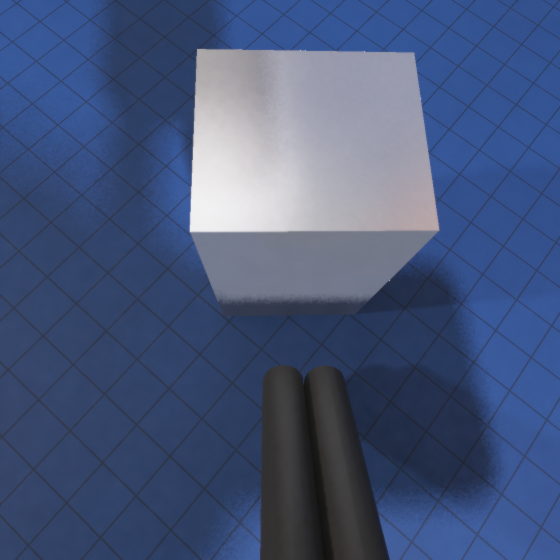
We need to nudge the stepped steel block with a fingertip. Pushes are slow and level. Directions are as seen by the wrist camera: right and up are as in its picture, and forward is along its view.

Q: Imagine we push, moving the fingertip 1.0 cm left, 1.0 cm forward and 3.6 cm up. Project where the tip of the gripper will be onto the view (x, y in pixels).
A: [262, 243]

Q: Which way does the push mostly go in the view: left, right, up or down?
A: up

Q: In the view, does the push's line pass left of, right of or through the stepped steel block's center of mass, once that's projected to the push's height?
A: Left of it

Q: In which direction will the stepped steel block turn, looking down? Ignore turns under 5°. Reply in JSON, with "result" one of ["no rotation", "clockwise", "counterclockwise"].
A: {"result": "clockwise"}
